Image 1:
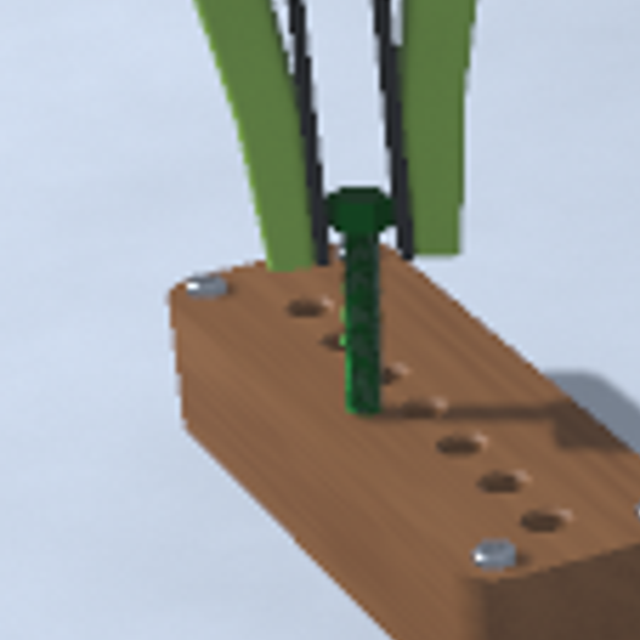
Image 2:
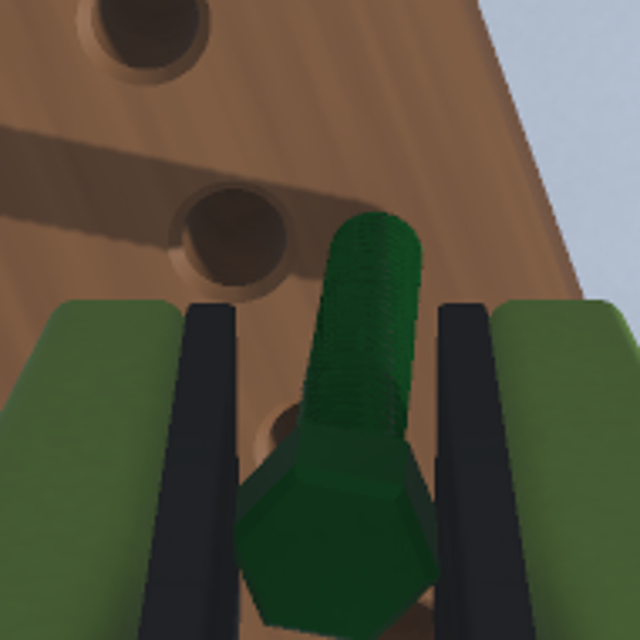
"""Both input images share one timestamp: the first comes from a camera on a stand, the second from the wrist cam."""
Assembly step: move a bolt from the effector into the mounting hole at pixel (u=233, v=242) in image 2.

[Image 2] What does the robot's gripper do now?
Tilt the bolt's back end 4.2° to the right and 4.3° toward the viewer, pivoting on its tip. Move the bolt 7.4 mm to the left. Then push it straight in.
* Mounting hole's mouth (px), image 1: (422, 408)
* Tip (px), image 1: (364, 409)
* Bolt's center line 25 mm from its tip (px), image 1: (360, 225)
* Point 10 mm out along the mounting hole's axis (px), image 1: (415, 338)
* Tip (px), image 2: (376, 252)
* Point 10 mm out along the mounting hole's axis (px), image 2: (224, 318)
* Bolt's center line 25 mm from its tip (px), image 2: (339, 508)
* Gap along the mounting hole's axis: 0.4 mm
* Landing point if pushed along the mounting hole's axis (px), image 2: (376, 249)
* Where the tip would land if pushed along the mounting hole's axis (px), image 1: (364, 412)
